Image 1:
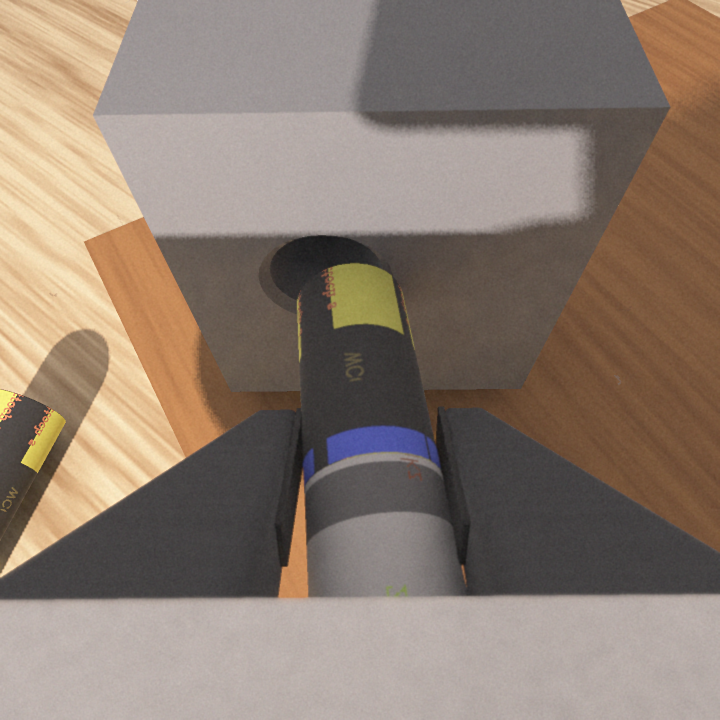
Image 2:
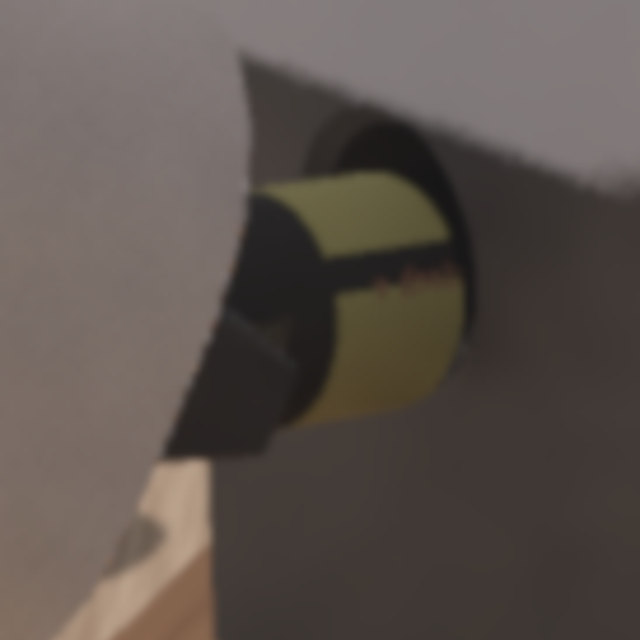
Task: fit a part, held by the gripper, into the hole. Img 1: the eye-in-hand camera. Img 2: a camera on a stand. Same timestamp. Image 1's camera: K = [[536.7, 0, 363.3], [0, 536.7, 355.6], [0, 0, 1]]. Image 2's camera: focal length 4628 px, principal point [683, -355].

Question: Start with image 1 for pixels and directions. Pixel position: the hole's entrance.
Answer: [326, 281]

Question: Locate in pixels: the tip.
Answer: [350, 303]

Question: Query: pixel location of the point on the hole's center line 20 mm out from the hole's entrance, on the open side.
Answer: [323, 370]

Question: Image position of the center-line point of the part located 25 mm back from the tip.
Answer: [363, 408]

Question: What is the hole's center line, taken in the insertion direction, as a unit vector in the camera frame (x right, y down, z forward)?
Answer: [-0.01, -0.86, 0.51]

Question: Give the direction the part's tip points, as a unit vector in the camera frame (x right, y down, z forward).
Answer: [-0.11, -0.77, 0.63]

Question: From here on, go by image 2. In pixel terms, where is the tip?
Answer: [383, 290]

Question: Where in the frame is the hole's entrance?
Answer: [386, 248]

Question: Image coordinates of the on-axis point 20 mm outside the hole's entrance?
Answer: [206, 300]

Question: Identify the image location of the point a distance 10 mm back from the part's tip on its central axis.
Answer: [301, 303]

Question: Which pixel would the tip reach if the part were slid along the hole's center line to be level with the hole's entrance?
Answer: [418, 280]

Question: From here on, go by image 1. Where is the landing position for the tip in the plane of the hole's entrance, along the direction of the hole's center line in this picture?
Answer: [350, 287]

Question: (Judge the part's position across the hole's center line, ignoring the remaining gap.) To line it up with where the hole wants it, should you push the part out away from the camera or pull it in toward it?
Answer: Pull in

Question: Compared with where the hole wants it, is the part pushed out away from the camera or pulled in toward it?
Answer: Pushed out

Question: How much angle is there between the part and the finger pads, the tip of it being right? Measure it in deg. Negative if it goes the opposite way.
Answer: -6

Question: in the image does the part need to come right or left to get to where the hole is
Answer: left

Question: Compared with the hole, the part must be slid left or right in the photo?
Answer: Left

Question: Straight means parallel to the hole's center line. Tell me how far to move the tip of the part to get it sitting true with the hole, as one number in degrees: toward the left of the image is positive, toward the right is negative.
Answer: -5°

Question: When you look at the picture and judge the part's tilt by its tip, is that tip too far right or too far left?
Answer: The tip is too far left.

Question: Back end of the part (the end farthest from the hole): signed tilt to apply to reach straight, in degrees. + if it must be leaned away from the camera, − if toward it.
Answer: 9°

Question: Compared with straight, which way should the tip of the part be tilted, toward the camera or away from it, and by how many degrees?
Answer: Toward the camera, 9°
